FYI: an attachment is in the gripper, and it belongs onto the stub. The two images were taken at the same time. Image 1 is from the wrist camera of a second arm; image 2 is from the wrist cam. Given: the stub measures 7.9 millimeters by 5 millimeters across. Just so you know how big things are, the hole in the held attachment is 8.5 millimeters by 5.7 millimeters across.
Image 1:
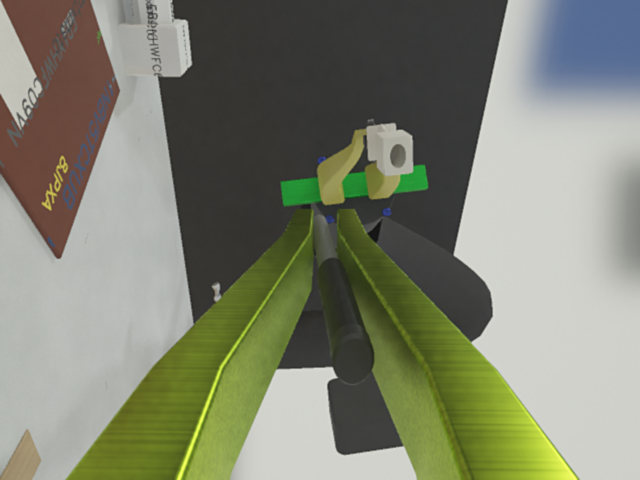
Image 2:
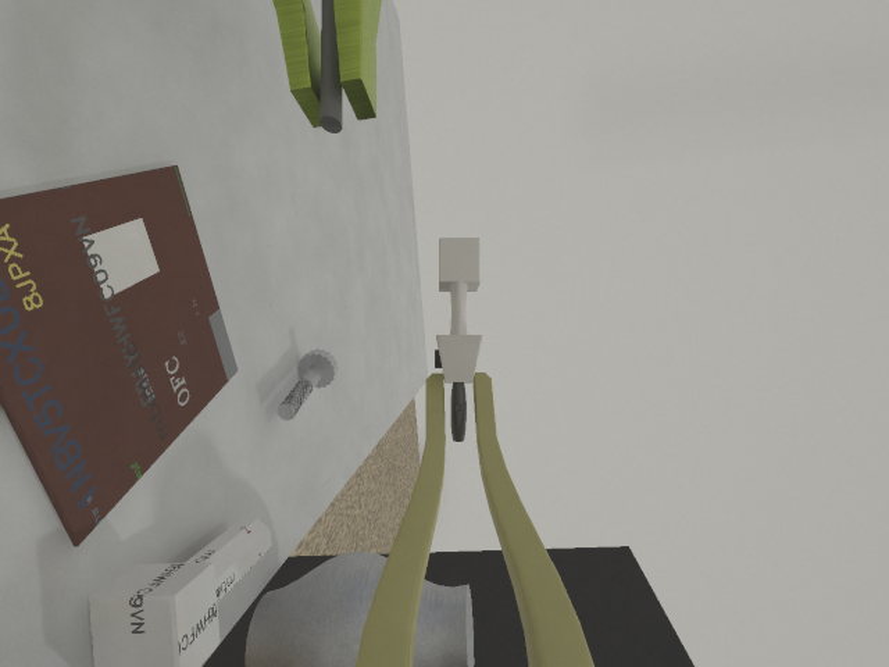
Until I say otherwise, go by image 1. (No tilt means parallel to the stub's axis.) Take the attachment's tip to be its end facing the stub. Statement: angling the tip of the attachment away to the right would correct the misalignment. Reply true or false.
false
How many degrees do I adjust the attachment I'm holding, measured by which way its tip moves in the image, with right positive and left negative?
-2°
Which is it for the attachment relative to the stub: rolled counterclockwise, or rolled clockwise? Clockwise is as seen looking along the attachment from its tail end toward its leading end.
clockwise
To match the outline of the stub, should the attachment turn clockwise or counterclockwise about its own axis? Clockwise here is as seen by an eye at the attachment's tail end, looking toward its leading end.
counterclockwise
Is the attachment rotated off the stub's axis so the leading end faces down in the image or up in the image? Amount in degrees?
down, 2°
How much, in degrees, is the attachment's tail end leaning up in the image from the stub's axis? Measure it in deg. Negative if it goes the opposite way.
2
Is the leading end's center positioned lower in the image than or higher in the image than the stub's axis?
higher
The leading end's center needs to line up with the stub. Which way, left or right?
left
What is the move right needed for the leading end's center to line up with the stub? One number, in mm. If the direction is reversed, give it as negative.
-29.4
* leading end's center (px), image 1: (398, 156)
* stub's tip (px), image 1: (319, 227)
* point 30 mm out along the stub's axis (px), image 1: (312, 200)
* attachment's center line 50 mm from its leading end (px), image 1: (368, 130)
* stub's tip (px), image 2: (331, 124)
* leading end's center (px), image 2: (458, 244)
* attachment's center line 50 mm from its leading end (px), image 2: (458, 439)
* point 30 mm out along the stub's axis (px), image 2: (329, 243)
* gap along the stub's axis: 26.5 mm
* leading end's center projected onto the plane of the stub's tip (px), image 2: (456, 150)
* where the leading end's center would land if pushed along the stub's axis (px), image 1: (419, 172)
